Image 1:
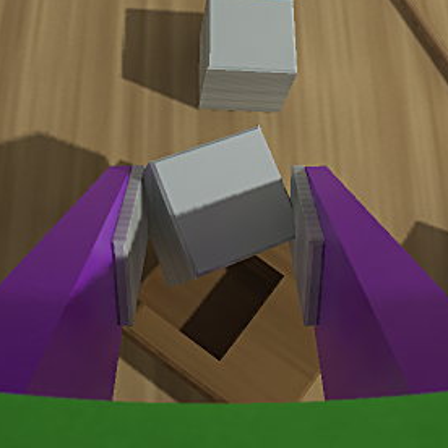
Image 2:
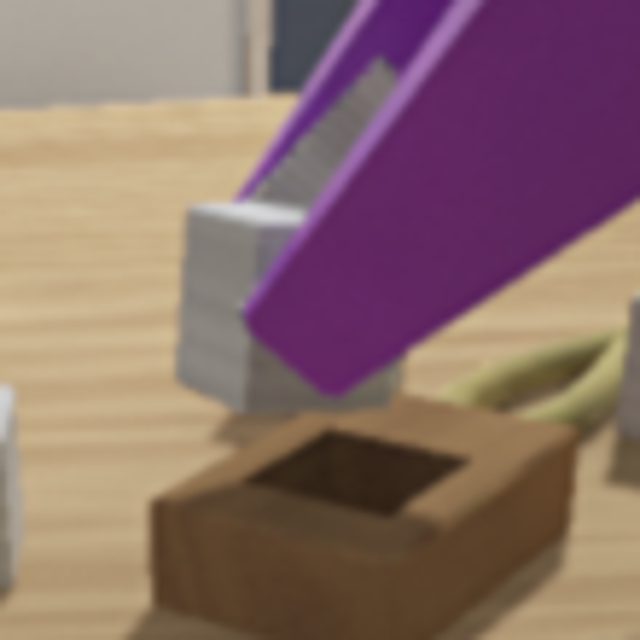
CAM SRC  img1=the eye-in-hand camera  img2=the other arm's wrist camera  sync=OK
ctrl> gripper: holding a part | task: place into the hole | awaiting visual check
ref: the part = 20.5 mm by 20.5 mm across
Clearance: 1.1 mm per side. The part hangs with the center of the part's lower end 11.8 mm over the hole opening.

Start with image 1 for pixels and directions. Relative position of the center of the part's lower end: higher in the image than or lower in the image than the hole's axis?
higher
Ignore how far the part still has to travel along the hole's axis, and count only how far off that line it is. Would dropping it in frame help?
Yes
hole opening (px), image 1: (208, 285)
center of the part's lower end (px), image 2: (278, 397)
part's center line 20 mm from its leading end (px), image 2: (293, 236)
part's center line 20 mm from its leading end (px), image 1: (224, 202)
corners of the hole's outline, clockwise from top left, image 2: (238, 480), (329, 427), (475, 459), (388, 518)
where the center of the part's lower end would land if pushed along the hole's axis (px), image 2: (277, 482)
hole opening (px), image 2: (357, 469)
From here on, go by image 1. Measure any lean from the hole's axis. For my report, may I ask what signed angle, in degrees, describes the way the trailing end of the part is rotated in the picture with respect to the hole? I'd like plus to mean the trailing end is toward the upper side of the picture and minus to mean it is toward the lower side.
-5°
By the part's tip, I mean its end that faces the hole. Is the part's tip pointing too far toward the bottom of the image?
No
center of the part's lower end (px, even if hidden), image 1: (197, 221)
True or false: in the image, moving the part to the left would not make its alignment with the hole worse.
False
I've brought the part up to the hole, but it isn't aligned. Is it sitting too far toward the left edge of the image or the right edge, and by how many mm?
The left edge, 3.4 mm
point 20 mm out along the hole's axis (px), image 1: (219, 266)
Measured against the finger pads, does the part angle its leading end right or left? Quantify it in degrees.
left, 15°
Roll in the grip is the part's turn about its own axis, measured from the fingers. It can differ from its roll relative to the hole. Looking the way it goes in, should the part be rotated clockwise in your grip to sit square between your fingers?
Yes
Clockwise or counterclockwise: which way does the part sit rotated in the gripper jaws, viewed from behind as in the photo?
Counterclockwise
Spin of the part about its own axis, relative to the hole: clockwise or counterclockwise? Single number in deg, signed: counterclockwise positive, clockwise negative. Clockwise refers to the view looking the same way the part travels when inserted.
-29
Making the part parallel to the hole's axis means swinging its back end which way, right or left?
left
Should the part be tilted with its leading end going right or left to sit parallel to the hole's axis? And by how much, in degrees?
right, 9°
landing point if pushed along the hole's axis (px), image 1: (192, 235)
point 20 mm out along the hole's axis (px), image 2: (362, 323)
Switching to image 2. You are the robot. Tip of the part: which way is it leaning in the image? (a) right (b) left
b
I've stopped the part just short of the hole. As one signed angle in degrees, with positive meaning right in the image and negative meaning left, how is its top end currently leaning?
5°
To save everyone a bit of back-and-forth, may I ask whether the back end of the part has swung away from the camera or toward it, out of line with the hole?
Away
